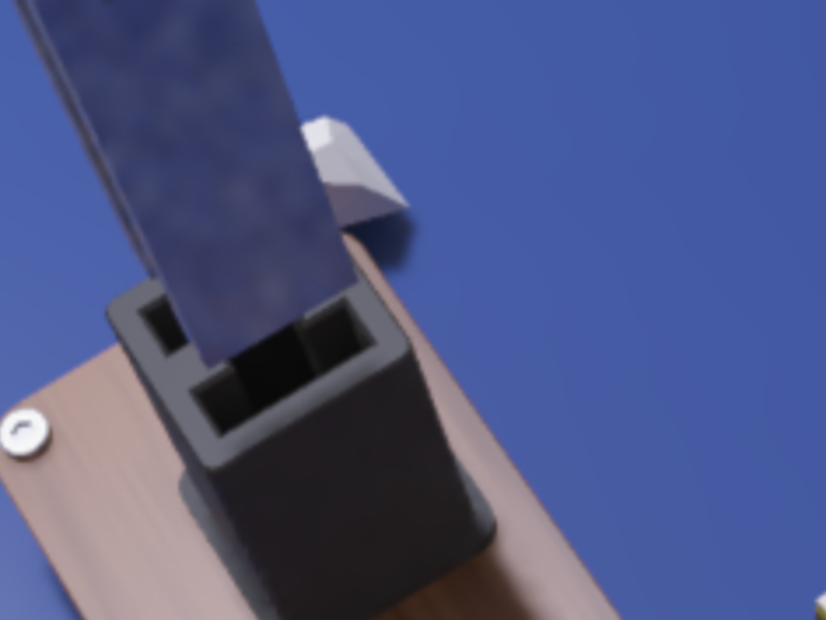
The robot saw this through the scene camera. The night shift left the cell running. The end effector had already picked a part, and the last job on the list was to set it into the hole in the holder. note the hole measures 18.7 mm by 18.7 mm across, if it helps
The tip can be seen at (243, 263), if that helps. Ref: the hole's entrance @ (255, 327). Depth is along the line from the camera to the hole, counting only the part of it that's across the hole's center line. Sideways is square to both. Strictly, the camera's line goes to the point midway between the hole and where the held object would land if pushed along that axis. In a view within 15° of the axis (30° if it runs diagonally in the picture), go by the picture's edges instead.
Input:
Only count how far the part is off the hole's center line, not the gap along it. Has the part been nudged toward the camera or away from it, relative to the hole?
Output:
Toward it

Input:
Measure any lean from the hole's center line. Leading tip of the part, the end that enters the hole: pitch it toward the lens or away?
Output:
Toward the lens

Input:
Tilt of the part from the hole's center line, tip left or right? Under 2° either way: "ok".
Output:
ok

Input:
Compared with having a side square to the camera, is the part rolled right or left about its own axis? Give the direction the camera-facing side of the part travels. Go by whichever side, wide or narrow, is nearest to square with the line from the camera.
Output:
right

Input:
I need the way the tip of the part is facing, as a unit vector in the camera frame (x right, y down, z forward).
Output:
[0.18, 0.36, 0.92]

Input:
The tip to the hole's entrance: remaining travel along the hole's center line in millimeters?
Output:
25 mm

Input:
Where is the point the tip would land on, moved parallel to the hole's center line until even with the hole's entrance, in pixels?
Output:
(299, 390)
